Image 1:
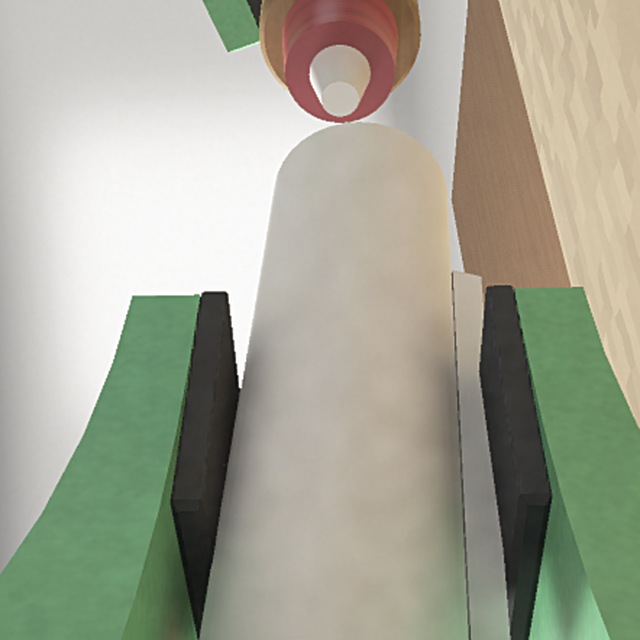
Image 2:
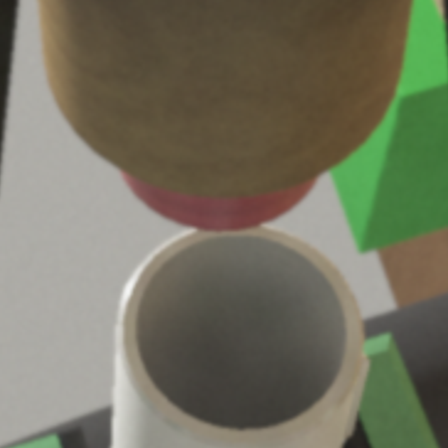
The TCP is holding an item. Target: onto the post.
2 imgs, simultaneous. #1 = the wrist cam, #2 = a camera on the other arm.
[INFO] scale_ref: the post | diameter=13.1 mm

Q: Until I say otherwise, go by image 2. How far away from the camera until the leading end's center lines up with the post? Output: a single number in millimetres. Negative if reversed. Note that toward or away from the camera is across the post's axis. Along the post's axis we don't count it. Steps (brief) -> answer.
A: Image 2: leading end at (241, 328), post at (218, 188)
Image 1: leading end at (360, 198), post at (340, 99)
Let g be the gap along the axis, d the offset away from image 2's camera, and s the offset to the right in image 2
s ≈ 1.7 mm
In image 2 it looks 8.7 mm out along the axis: 0.51 g - 0.86 d + 0.01 s = 8.7
In image 1 it looks 8.7 mm out along the axis: 0.47 g + 0.82 d - 0.33 s = 8.7
Solving: g = 18.3 mm, d = 0.8 mm
So: -0.8
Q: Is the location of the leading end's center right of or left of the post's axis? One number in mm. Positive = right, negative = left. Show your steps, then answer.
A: Leading end at (241, 328), post at (218, 188)
Gap along the axis ≈ 18.3 mm
Pushed straight on, it lands at (249, 178)
Its miss has a component of 30.3 px right
Scale that way ≈ 17.6 px/mm
Offset = 30.3 / 17.6 = 1.7 mm
So: +1.7
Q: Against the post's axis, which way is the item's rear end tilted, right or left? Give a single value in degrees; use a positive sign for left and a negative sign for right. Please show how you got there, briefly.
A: Leading end at (241, 328)
10 mm back along its center line: (231, 399)
If it were straight, that would be at (237, 397)
The difference has a component of 6.1 px left
At about 14.68 px/mm, that's 6.1 / 14.68 = 0.4 mm
Its rear end leans asin(0.4 / 10) = 2° that way, so its leading end points right
So: +2
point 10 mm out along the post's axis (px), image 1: (340, 149)
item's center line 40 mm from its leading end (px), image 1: (340, 540)
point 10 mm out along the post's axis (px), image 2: (216, 275)
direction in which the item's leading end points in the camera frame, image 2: [0.06, -0.69, -0.72]
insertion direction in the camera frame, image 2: [0.02, -0.68, -0.73]
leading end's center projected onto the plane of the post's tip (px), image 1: (358, 100)
